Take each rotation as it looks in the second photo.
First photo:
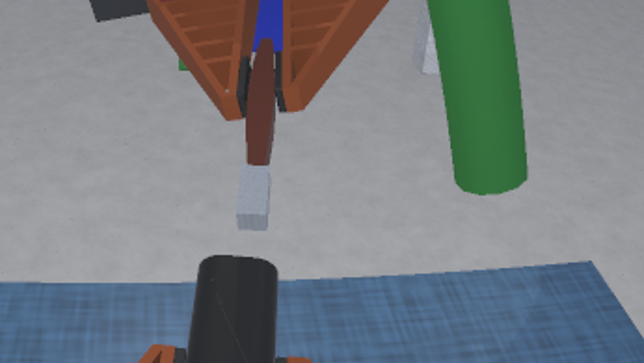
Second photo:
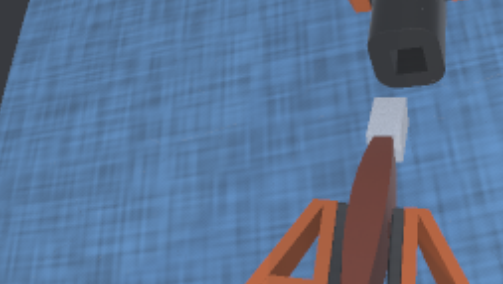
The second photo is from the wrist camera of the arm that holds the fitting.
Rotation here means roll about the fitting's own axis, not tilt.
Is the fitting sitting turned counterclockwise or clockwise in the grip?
counterclockwise
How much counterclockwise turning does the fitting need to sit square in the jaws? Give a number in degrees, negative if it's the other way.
-9.9
